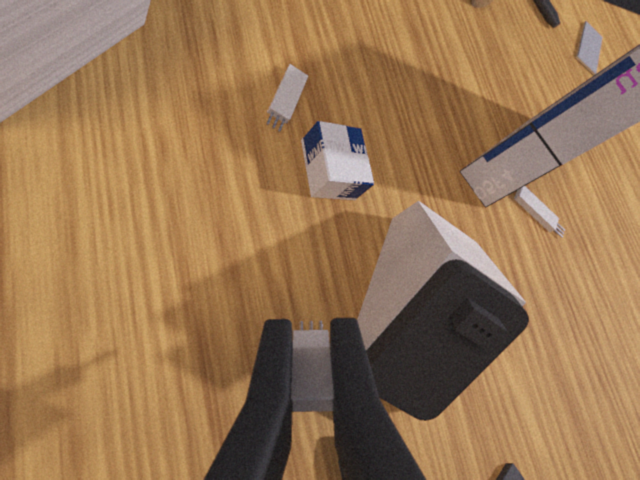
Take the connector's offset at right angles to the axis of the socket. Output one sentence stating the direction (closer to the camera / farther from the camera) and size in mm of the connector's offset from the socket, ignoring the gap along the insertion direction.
The connector is 19.7 mm closer to the camera.
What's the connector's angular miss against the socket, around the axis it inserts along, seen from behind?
36 degrees counterclockwise
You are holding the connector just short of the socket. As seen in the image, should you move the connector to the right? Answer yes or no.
Yes
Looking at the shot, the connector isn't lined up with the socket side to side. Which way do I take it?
Right
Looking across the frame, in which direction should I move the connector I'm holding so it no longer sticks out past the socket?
To the right.
